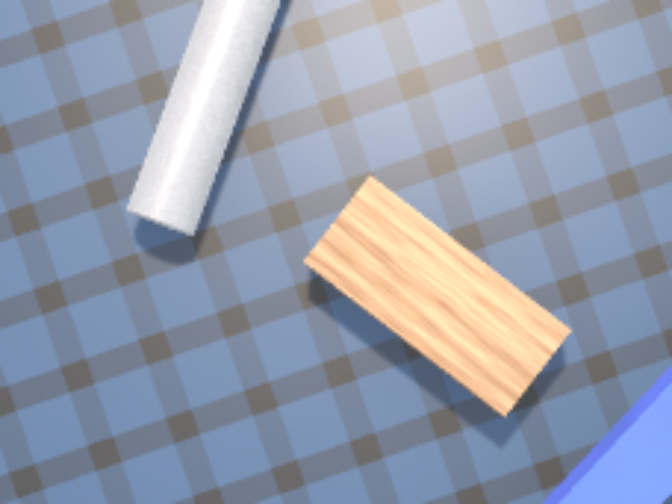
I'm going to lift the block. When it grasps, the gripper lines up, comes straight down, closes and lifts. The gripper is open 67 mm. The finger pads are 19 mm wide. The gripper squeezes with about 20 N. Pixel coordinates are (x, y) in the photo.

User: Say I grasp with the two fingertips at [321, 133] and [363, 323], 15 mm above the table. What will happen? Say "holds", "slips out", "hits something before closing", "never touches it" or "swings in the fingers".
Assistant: hits something before closing
